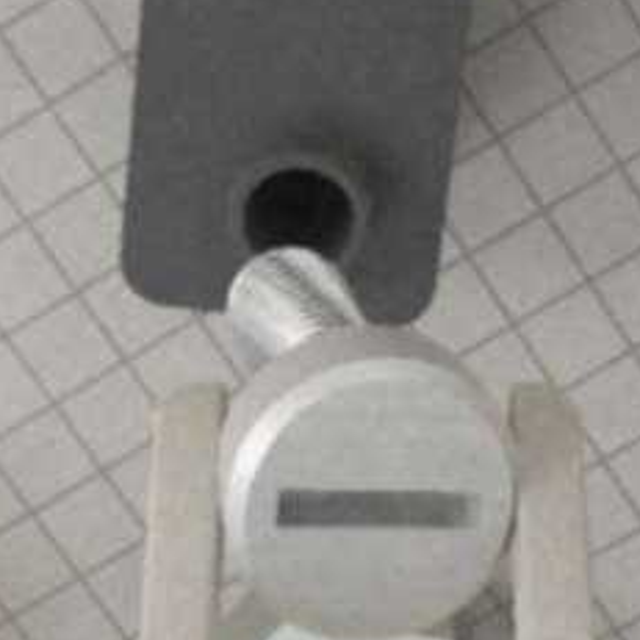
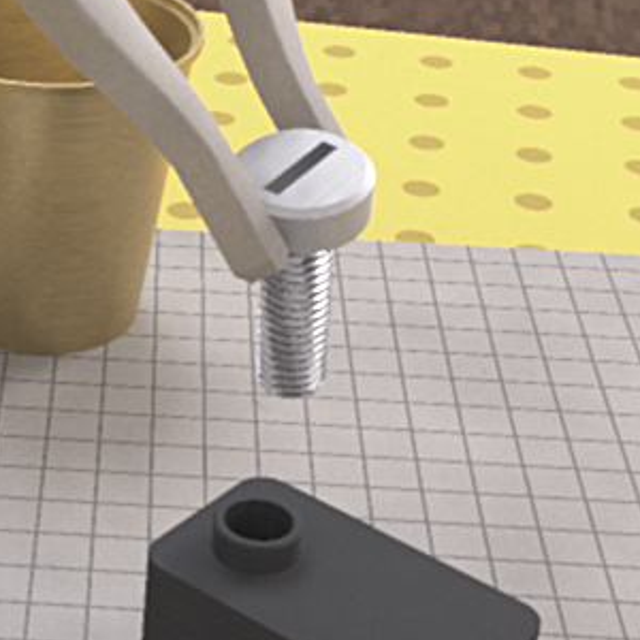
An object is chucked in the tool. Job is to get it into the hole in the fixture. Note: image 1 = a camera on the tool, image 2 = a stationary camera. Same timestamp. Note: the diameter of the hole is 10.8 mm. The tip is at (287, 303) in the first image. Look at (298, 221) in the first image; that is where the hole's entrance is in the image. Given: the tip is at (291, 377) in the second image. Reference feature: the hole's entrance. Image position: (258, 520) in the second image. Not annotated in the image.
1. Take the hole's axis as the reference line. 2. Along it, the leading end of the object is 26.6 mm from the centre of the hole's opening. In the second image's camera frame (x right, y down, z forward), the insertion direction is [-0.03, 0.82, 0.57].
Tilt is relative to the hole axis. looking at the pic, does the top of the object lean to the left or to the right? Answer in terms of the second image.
left
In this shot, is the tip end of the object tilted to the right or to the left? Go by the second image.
It's tilted to the right.
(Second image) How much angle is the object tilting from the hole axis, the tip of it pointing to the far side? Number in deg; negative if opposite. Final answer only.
+11
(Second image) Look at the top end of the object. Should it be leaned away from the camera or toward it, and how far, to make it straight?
Away from the camera, 11 degrees
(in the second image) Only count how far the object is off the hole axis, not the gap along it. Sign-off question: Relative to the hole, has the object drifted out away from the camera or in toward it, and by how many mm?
In toward the camera, 1.2 mm
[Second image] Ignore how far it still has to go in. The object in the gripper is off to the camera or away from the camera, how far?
To the camera, 1.2 mm.
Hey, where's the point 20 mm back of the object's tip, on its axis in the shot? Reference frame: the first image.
(331, 400)
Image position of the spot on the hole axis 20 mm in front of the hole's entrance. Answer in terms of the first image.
(289, 302)
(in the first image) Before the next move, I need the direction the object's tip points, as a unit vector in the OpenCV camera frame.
[-0.20, -0.19, 0.96]
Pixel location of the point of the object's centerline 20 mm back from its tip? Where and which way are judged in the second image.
(296, 269)
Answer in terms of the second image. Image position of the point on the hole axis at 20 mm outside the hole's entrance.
(271, 410)
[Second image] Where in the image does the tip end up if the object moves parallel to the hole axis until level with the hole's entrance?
(273, 526)
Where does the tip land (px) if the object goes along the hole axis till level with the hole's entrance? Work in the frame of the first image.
(298, 195)
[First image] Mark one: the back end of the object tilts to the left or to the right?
right
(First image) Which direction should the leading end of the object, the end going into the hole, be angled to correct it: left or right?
right
